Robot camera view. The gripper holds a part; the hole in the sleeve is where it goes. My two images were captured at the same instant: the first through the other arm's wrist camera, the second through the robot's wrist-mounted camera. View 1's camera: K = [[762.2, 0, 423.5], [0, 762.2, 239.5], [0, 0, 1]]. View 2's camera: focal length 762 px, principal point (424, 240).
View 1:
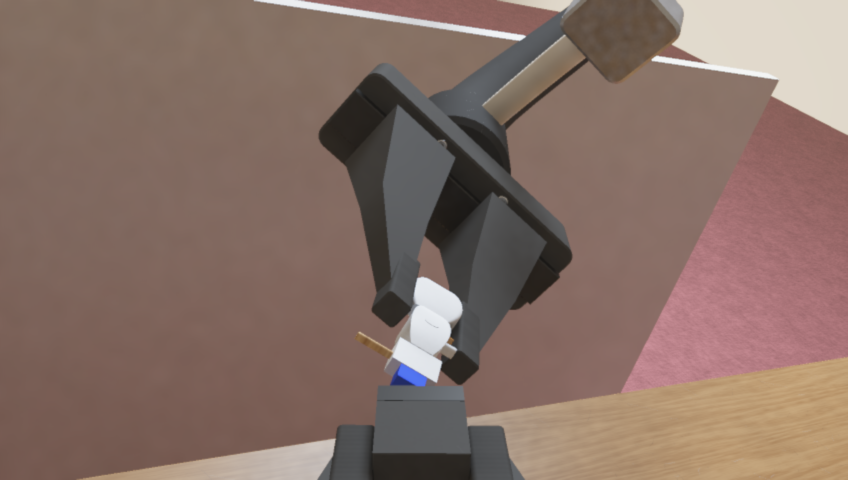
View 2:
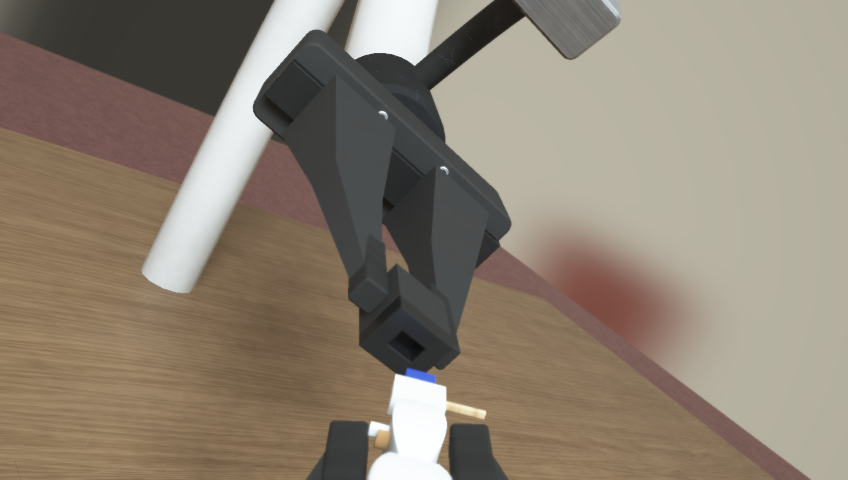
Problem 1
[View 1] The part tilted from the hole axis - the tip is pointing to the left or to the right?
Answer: left

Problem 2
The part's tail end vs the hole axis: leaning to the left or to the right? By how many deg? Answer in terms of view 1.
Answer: 9 deg right

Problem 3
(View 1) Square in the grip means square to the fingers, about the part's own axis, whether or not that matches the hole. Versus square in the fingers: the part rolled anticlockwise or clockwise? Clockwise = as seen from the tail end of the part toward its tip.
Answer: clockwise

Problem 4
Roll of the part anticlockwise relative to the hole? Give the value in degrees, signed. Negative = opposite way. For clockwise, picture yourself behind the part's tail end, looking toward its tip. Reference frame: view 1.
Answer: 29

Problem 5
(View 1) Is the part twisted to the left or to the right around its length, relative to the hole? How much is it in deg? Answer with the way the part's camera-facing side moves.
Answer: 29 deg right

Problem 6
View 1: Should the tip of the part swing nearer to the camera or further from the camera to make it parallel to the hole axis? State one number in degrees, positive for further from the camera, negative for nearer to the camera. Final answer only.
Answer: 0

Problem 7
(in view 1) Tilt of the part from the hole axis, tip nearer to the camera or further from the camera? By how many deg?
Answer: 0 deg

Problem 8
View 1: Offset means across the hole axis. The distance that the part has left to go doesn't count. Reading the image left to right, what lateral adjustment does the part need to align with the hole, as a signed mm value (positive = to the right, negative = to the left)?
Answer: +3.0 mm

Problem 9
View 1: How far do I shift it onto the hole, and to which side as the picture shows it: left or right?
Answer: 3.0 mm to the right
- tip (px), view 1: (406, 388)
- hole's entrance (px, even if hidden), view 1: (419, 415)
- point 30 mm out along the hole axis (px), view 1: (418, 348)
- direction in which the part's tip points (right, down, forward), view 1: [-0.15, 0.34, -0.93]
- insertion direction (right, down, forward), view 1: [0.01, 0.35, -0.94]
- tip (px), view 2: (419, 378)
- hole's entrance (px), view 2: (406, 347)
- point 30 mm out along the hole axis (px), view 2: (415, 423)
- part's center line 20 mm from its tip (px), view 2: (415, 424)
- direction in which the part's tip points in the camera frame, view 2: [0.04, -0.30, 0.95]
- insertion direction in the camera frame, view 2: [-0.08, -0.41, 0.91]
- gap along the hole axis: 10.7 mm
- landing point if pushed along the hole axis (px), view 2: (416, 354)
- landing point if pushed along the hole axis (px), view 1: (406, 414)

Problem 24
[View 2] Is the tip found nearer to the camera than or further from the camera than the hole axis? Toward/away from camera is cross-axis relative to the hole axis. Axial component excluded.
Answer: further

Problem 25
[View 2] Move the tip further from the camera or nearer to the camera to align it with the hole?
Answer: nearer
